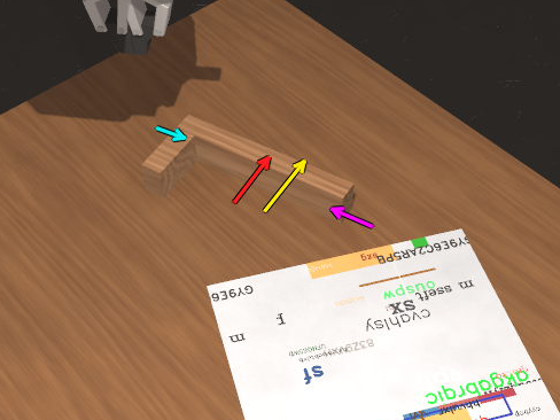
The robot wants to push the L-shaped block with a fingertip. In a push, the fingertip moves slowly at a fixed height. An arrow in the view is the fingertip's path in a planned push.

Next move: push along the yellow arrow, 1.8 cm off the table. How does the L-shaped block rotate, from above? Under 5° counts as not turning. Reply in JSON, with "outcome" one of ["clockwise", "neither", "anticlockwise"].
{"outcome": "anticlockwise"}
